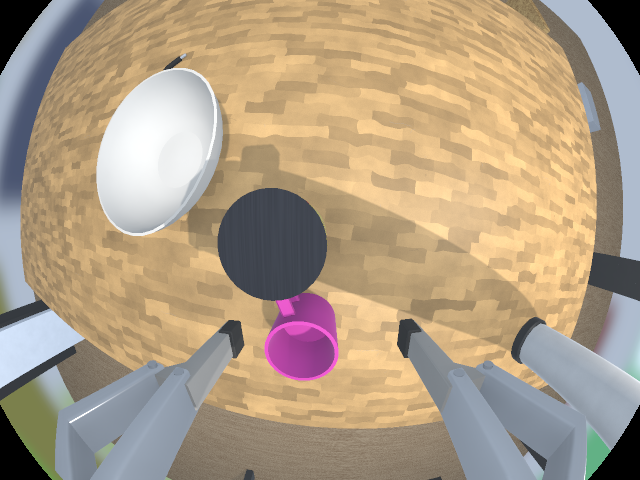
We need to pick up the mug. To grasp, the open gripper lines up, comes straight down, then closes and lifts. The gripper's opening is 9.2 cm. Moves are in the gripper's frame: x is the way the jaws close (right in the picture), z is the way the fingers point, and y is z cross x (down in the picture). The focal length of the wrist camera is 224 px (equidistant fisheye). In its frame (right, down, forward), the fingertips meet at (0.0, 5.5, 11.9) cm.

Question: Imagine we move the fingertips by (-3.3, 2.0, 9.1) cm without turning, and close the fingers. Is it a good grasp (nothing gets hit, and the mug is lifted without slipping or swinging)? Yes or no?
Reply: Yes
